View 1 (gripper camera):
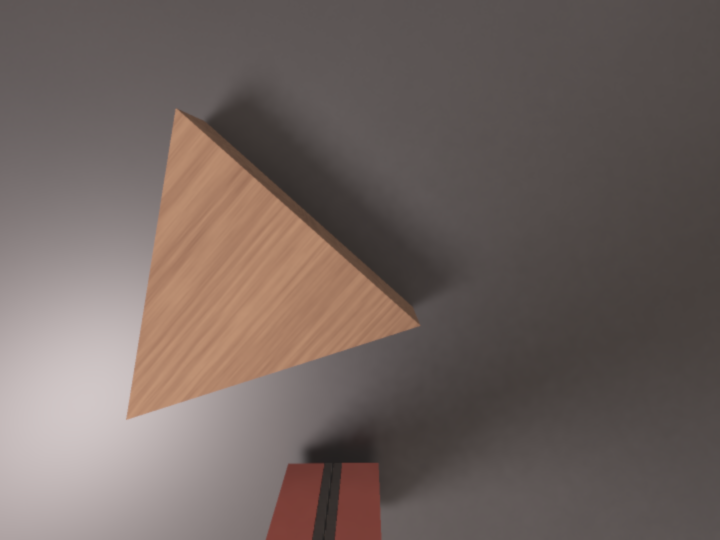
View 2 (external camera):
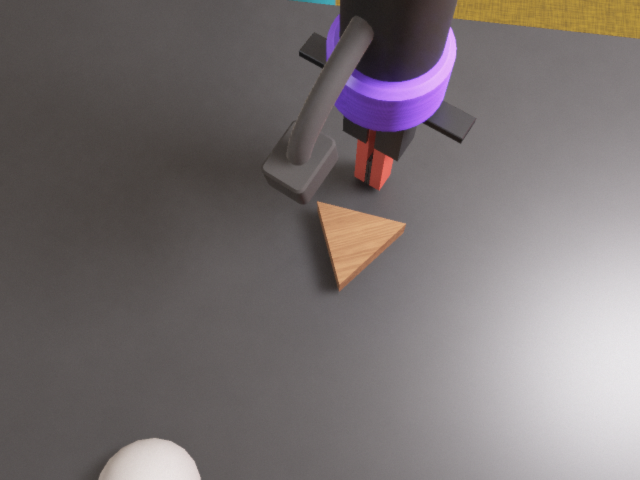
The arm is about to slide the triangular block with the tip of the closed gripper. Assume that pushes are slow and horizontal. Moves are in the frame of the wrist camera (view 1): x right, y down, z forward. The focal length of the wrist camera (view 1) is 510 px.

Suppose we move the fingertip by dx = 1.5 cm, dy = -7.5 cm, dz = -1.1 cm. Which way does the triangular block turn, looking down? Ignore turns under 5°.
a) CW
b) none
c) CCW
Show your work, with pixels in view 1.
The push goes from (334, 492) to (395, 198).
In view 1, it goes mostly up.
The center of mass is at (250, 282). Projected to the push's height, it's at (254, 278).
The push's line passes right of the center of mass.
Pushing up, right of the center of mass, turns it counterclockwise.
Answer: c

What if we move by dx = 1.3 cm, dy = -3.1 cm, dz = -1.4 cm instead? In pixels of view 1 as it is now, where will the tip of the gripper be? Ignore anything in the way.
(386, 387)
